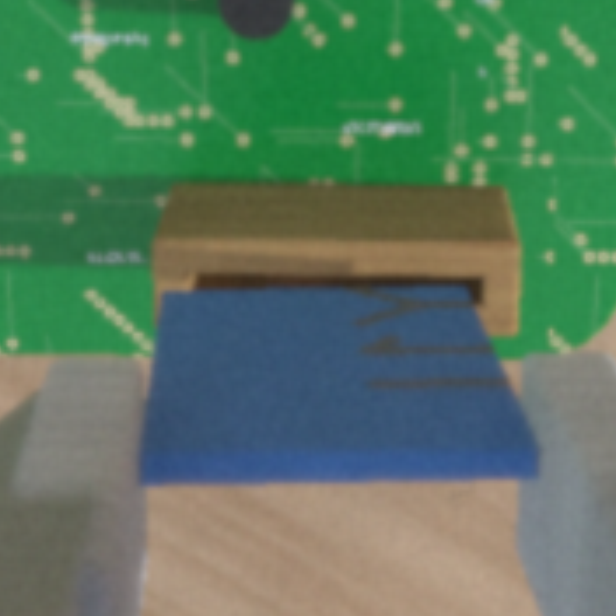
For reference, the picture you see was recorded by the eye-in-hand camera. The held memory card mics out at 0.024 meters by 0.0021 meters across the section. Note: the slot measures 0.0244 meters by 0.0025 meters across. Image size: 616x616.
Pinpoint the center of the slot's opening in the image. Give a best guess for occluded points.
(335, 289)

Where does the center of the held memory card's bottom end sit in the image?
(314, 301)

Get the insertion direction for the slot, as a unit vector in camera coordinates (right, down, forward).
[0.04, -0.29, 0.96]

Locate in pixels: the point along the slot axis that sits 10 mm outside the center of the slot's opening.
(333, 343)

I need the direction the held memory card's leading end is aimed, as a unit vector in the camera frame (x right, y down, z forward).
[-0.04, -0.18, 0.98]

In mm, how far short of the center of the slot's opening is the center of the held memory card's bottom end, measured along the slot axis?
5.3 mm

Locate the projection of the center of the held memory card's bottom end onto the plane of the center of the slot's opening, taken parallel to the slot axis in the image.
(316, 274)

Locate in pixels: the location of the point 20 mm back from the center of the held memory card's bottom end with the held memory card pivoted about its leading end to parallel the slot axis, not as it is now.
(305, 423)

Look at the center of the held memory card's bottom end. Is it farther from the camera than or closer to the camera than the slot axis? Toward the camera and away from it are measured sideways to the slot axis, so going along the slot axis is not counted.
closer

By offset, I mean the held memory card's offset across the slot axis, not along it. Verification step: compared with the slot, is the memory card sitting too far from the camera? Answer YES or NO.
NO

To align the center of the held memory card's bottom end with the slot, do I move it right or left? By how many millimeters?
1.7 mm right

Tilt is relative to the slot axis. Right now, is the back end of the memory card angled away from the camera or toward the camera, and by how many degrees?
Toward the camera, 7 degrees

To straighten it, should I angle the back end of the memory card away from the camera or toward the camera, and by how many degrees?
Away from the camera, 7 degrees
